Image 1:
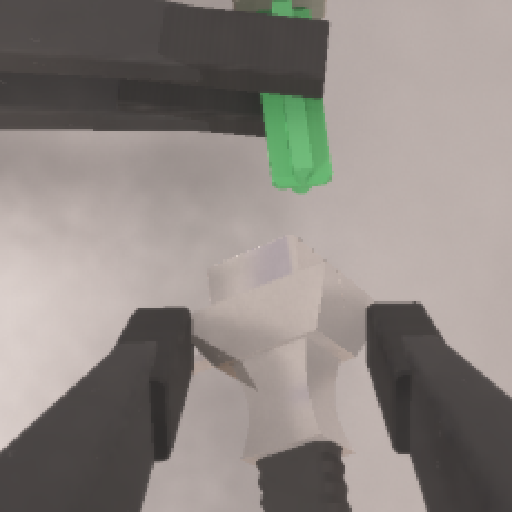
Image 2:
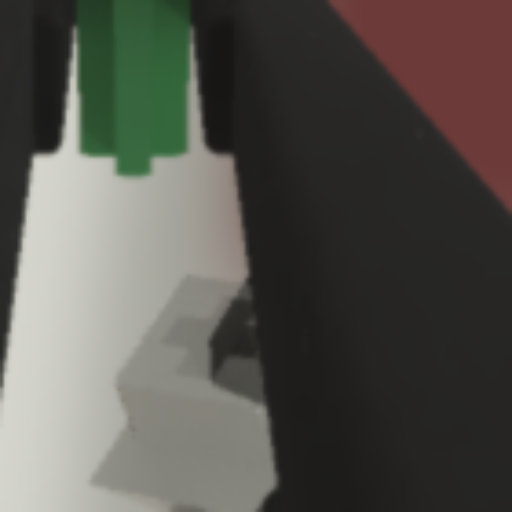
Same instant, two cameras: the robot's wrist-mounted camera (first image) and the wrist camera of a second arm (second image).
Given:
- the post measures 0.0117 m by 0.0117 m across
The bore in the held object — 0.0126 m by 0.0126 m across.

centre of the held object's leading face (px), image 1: (273, 270)
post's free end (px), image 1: (303, 186)
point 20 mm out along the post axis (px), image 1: (315, 285)
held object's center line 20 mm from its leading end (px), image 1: (287, 370)
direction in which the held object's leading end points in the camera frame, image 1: [-0.14, -0.88, 0.46]
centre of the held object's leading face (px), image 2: (218, 336)
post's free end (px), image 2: (133, 154)
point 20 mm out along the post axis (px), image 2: (133, 301)
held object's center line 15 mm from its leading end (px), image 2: (249, 436)
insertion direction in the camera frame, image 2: [0.02, -0.89, -0.45]
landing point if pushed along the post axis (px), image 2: (222, 196)
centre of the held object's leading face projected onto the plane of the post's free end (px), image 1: (262, 173)

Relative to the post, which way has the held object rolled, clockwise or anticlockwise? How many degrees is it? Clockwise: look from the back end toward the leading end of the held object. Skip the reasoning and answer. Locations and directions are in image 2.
anticlockwise, 29°

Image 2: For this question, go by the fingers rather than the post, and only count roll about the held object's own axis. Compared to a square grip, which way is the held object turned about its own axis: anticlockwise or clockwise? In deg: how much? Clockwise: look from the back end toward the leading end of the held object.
anticlockwise, 30°

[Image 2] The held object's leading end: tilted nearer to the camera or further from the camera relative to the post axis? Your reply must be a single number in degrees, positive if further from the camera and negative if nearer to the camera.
-1

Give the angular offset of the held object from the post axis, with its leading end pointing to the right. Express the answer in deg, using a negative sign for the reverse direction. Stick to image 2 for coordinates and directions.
-15

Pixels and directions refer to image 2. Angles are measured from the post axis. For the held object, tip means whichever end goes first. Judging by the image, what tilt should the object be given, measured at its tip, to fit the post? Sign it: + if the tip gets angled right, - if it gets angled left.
15°

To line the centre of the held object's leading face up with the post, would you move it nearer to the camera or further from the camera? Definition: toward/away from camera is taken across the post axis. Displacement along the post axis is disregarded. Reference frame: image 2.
further

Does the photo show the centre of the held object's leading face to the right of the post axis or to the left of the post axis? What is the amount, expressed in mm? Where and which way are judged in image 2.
right, 9.5 mm

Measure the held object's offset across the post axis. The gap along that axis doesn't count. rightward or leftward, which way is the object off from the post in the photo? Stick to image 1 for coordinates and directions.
leftward

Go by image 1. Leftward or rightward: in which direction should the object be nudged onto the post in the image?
Rightward
